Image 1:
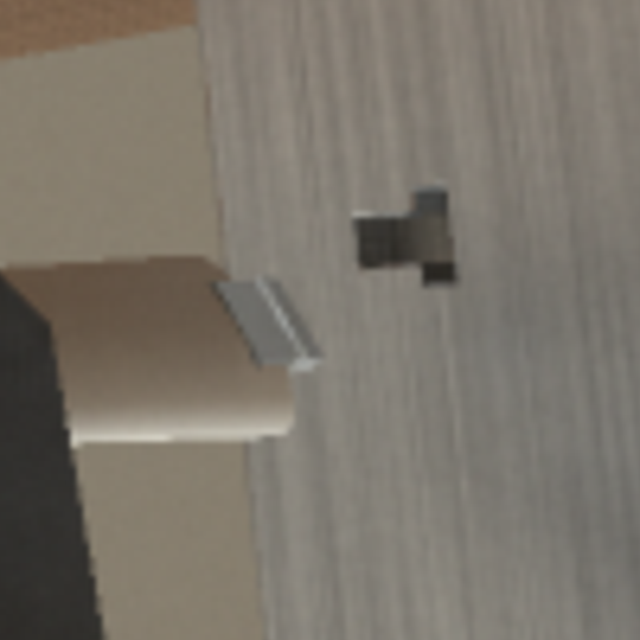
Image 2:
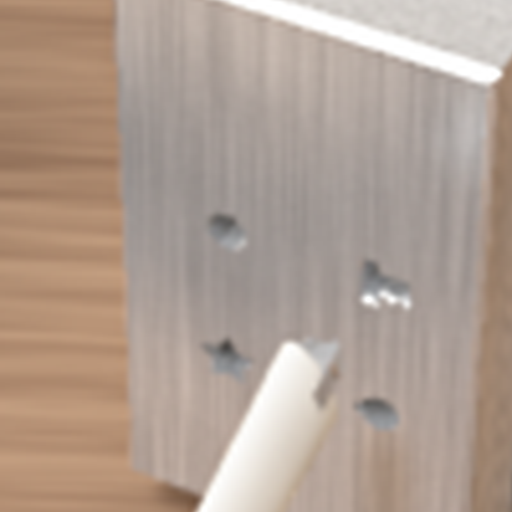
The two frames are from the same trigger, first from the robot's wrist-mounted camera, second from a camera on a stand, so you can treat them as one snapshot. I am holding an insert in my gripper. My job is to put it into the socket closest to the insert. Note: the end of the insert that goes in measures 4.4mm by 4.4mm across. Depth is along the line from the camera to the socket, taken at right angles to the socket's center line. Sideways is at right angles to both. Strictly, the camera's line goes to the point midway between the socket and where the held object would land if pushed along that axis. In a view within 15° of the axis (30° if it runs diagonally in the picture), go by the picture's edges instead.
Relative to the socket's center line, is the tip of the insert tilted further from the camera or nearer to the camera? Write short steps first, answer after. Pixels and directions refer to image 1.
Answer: If it were straight, the insert would be seen about 21° from end-on
It's seen about 27° from end-on
Its tail end leans 27 - 21 = 6° further from the camera, so its tip points nearer to the camera
So: nearer
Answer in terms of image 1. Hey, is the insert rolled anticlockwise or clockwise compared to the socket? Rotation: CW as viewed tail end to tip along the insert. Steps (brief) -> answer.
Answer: Across its tip, its midline runs from (271, 319) to (298, 364)
Matched to the socket, that would run from (281, 315) to (287, 368)
So it's rolled about 27° anticlockwise
So: anticlockwise
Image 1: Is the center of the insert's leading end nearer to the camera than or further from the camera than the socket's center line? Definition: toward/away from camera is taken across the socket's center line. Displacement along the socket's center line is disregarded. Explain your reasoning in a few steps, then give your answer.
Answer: Image 1: tip at (284, 341), socket at (403, 238)
Image 2: tip at (329, 347), socket at (384, 286)
Let g be the gap along the axis, d the offset away from image 1's camera, and s the offset downward in image 1
s ≈ 5.1 mm
In image 1 it looks 5.7 mm out along the axis: 0.34 g + 0.94 d - 0.03 s = 5.7
In image 2 it looks 7.7 mm out along the axis: 0.74 g - 0.22 d - 0.63 s = 7.7
Solving: g = 15.0 mm, d = 0.8 mm
So: further
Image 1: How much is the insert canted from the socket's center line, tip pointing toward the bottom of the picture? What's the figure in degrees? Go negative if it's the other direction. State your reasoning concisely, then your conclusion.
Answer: Tip at (284, 341)
20 mm back along its center line: (79, 352)
If it were straight, that would be at (122, 347)
The difference has a component of 5.8 px toward the bottom of the picture
At about 22.34 px/mm, that's 5.8 / 22.34 = 0.3 mm
Its tail end leans asin(0.3 / 20) = 1° that way, so its tip points toward the top of the picture
So: -1
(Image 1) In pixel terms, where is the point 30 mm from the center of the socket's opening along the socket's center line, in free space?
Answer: (179, 233)
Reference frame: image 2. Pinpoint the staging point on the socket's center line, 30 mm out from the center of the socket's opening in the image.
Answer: (244, 481)
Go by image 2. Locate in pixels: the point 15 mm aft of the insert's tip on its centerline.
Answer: (272, 452)
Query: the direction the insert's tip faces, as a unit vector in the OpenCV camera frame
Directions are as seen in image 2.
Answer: [0.36, -0.66, 0.67]
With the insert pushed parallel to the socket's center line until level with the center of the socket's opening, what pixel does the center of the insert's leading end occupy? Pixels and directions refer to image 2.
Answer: (397, 251)
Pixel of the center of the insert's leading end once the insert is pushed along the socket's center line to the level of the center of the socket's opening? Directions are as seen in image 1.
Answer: (391, 338)
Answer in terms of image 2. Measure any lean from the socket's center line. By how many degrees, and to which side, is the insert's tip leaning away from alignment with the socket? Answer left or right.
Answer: 6 degrees, left
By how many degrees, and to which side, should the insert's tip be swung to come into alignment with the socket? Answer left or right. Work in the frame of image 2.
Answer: 6 degrees, right
